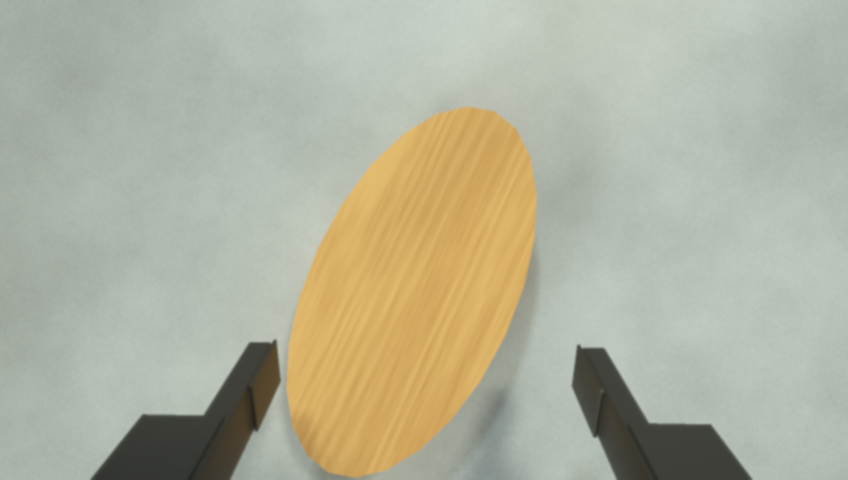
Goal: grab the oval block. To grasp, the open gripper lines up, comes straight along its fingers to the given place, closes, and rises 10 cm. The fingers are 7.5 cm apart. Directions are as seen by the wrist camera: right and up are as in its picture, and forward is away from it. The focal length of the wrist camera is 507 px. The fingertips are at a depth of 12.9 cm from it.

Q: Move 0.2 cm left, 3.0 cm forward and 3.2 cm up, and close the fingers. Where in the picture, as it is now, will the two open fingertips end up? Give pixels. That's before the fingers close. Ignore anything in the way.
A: (299, 235) and (538, 239)

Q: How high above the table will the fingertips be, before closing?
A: 1.3 cm

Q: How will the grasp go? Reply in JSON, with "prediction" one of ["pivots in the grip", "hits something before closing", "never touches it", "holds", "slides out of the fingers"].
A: {"prediction": "holds"}
